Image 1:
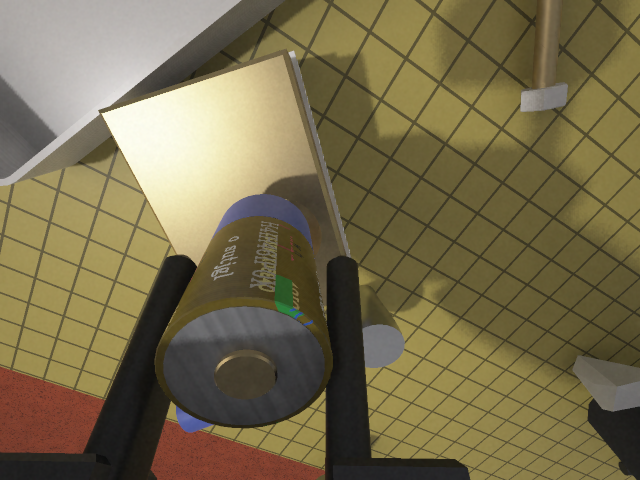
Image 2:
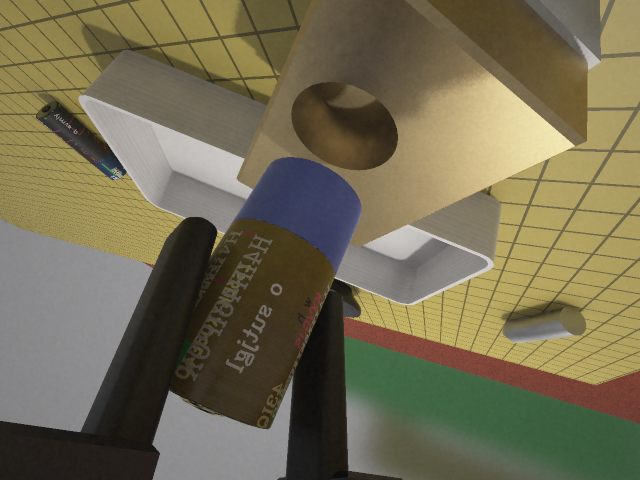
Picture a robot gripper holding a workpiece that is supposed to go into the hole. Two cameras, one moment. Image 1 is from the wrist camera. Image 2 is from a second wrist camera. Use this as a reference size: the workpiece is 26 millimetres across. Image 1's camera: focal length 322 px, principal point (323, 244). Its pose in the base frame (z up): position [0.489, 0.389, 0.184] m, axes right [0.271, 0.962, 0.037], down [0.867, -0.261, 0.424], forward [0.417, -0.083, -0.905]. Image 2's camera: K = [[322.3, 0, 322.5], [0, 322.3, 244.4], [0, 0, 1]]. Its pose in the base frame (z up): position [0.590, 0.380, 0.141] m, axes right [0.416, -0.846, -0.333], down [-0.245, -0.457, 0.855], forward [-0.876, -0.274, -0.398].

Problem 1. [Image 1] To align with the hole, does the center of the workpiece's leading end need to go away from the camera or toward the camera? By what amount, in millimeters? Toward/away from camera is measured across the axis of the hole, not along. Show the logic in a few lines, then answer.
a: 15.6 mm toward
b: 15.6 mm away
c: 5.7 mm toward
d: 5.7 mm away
Image 1: leading end at (265, 237), hole at (281, 237)
Image 2: leading end at (313, 195), hole at (342, 132)
Let g be the gap along the axis, d the offset away from image 1's camera, and s the offset to the right in image 1
s ≈ -4.8 mm
In image 1 it looks 0.9 mm out along the axis: 0.41 g + 0.91 d + 0.05 s = 0.9
In image 2 it looks 16.5 mm out along the axis: 0.74 g - 0.48 d - 0.47 s = 16.5
Solving: g = 15.5 mm, d = -5.7 mm
Answer: d
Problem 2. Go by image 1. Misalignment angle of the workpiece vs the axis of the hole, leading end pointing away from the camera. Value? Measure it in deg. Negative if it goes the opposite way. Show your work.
Leading end at (265, 237)
50 mm back along its center line: (246, 371)
If it were straight, that would be at (222, 373)
The difference has a component of 5.3 px toward the camera
At about 4.96 px/mm, that's 5.3 / 4.96 = 1.1 mm
Its back end leans asin(1.1 / 50) = 1° that way, so its leading end points away from the camera
Answer: 1
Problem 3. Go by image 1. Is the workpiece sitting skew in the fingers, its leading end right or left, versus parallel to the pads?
left
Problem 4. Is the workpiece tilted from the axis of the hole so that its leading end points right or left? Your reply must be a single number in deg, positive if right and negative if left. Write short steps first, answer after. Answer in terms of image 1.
Leading end at (265, 237)
50 mm back along its center line: (246, 371)
If it were straight, that would be at (222, 373)
The difference has a component of 22.8 px right
At about 6.85 px/mm, that's 22.8 / 6.85 = 3.3 mm
Its back end leans asin(3.3 / 50) = 4° that way, so its leading end points left
Answer: -4
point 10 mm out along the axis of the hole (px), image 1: (278, 250)
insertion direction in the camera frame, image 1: [-0.04, -0.42, 0.90]
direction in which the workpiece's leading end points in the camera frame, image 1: [-0.11, -0.42, 0.90]
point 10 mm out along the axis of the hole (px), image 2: (329, 162)
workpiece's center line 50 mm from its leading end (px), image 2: (205, 399)
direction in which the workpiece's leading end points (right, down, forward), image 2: [0.38, -0.82, 0.43]
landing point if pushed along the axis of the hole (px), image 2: (333, 149)
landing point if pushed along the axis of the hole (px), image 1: (271, 218)
